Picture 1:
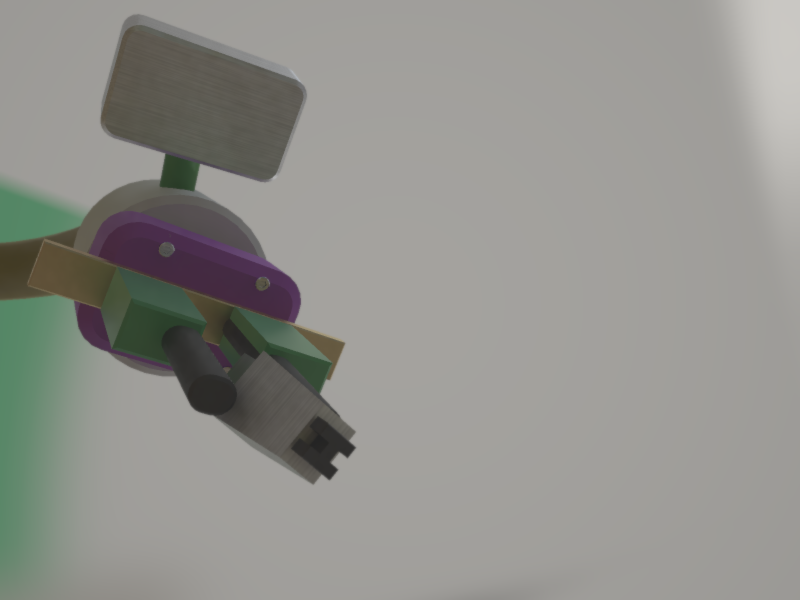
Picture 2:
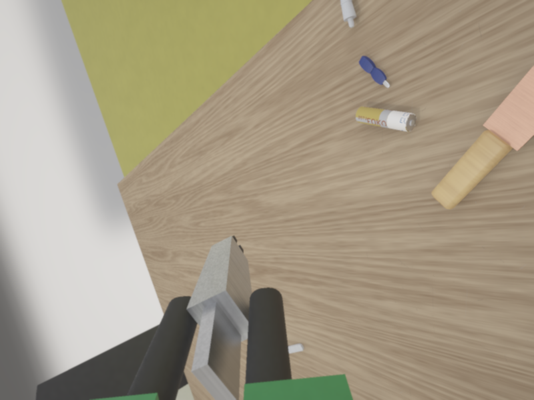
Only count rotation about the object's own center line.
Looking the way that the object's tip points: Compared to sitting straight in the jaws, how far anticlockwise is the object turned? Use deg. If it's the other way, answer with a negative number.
22

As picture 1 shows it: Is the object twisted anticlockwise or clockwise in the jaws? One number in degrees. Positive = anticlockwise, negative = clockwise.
-22

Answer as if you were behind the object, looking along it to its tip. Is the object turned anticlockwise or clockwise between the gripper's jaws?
Anticlockwise

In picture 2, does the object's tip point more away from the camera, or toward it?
Away
